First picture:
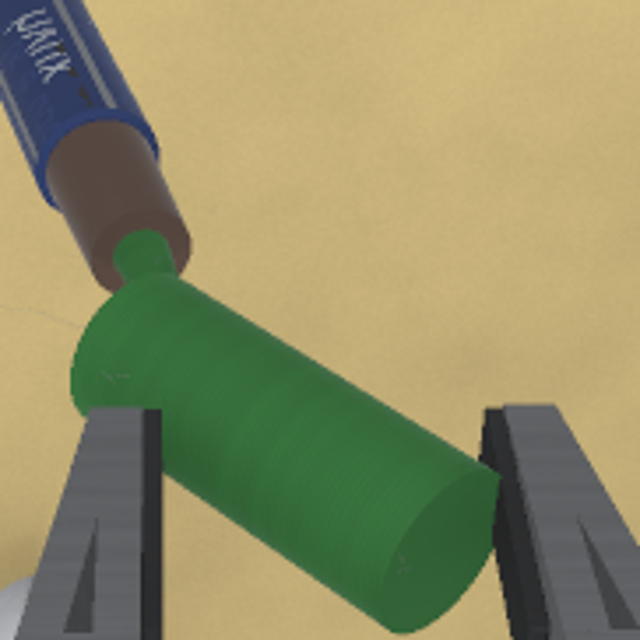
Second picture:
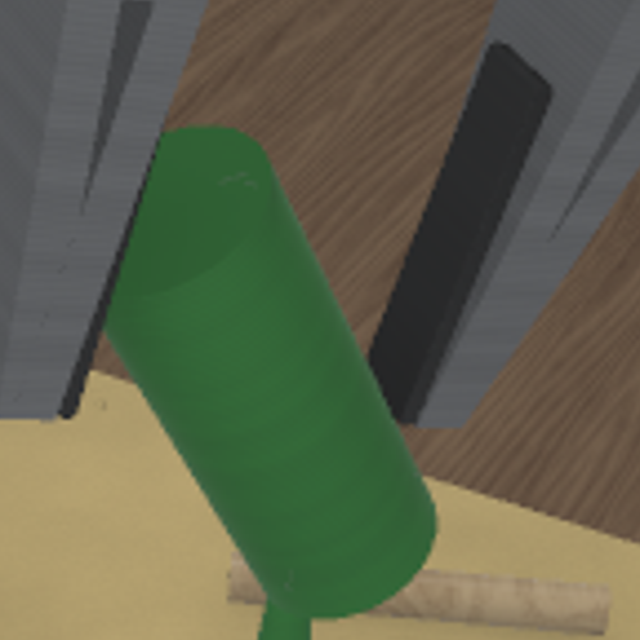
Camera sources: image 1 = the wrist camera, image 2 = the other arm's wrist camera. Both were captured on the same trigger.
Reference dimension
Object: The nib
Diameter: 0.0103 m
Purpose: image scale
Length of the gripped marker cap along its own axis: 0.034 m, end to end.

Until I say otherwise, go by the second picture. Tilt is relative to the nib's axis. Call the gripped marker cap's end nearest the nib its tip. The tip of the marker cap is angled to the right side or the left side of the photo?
It is angled to the right side.
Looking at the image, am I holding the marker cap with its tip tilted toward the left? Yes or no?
No
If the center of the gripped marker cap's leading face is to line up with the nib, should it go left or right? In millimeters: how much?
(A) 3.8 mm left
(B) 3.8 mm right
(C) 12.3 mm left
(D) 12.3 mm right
A
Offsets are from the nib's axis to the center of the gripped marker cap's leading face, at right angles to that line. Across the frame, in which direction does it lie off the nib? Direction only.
right
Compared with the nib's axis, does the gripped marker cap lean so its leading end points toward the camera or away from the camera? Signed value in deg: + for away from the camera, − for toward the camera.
14
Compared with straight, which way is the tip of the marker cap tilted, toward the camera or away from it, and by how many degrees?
Away from the camera, 14°
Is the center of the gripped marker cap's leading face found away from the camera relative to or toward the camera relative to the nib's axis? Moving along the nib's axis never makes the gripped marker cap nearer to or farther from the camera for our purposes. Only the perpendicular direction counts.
Away
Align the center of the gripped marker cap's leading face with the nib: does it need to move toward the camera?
Yes
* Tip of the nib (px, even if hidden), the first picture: (172, 317)
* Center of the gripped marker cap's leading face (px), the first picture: (131, 347)
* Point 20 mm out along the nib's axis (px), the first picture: (242, 463)
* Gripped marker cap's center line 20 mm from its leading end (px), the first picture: (306, 462)
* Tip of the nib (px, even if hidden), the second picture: (289, 591)
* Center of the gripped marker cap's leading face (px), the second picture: (346, 543)
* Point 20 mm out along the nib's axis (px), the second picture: (313, 362)
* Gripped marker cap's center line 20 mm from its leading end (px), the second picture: (247, 362)
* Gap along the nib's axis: 3.3 mm
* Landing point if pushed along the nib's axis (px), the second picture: (342, 577)
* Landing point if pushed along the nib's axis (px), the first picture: (121, 325)
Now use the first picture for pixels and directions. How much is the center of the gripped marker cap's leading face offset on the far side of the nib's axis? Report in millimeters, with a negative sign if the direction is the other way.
-1.5
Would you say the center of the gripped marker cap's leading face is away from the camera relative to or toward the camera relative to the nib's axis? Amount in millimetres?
1.5 mm toward
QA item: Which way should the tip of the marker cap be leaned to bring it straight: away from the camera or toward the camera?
The tip should be leaned 11° away from the camera.
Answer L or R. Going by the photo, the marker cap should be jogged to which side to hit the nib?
R
